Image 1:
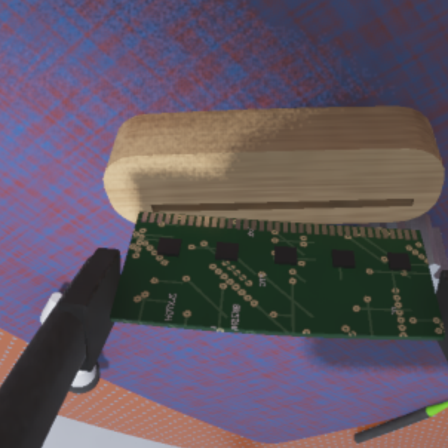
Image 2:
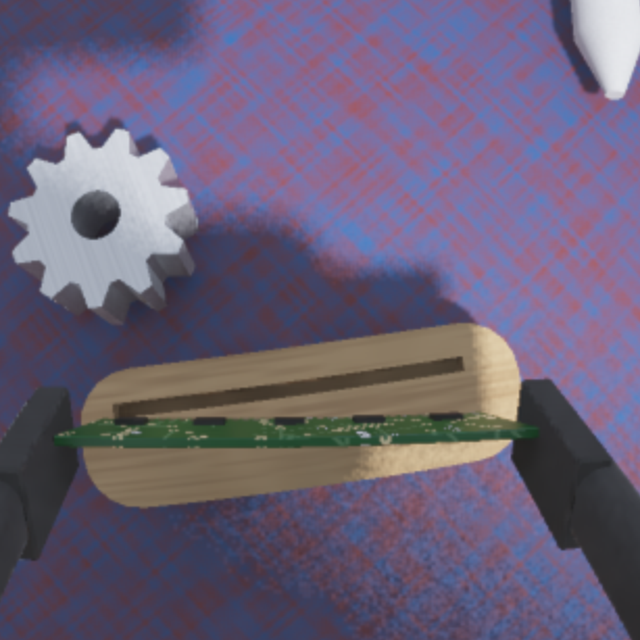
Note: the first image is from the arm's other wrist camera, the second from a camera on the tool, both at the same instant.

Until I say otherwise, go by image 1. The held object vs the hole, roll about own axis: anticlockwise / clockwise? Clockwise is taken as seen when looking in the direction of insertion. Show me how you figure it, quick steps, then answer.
Across its leading end, its midline runs from [145, 213] to [413, 231]
Matched to the hole, that would run from [147, 225] to [416, 219]
So it's rolled about 7° clockwise
Final answer: Clockwise
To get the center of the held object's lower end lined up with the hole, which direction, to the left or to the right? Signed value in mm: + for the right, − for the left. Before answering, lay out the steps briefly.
Leading end at [281, 223], hole at [281, 205]
Gap along the axis ≈ 12.4 mm
Pushed straight in, it lands at [281, 187]
Its miss has a component of 0.4 px to the left
Scale that way ≈ 3.6 px/mm
Offset = 0.4 / 3.6 = 0.1 mm
Final answer: 0.1
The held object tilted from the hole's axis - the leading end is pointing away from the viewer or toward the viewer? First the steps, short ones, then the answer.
If it were straight, the held object would be seen about 51° from end-on
It's seen about 43° from end-on
Its back end leans 51 - 43 = 8° toward the viewer, so its leading end points away from the viewer
Final answer: Away
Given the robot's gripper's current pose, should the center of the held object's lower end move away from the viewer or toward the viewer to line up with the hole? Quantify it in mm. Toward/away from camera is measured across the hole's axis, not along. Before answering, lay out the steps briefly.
Leading end at [281, 223], hole at [281, 205]
Gap along the axis ≈ 12.4 mm
Pushed straight in, it lands at [281, 187]
Its miss has a component of 17.6 px toward the viewer
Scale that way ≈ 2.41 px/mm
Offset = 17.6 / 2.41 = 7.3 mm
Final answer: 7.3 mm away
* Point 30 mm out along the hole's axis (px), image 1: [281, 296]
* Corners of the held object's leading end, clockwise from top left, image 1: [145, 211], [414, 229], [412, 233], [145, 215]
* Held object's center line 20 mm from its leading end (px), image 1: [281, 282]
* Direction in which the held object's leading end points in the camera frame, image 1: [0.03, -0.64, 0.77]
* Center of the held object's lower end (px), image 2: [293, 421]
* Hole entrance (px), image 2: [288, 389]
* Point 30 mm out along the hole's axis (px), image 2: [288, 374]
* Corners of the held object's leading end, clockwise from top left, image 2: [111, 417], [473, 412], [473, 420], [111, 425]
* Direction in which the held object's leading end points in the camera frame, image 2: [0.00, 0.09, 1.00]
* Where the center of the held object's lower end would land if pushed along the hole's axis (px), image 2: [293, 423]
